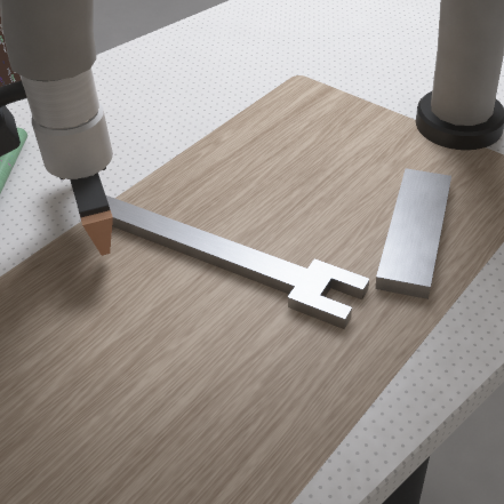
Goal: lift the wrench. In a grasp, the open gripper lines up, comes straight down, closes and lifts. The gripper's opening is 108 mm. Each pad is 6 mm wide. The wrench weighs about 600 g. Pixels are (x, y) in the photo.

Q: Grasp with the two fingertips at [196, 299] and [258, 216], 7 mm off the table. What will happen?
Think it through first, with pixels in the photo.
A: Way in: clear.
The fingers overlap it by 5 mm from their tips.
Width at the pads: 20 mm
Once gripped, the pads press on it head-on.
Weight: about 600 g
Center of mass: [230, 256], 1 mm horizontally from the middle of where it's gripped
The pads can hold that.
Answer: It's held firmly, and lifts cleanly.
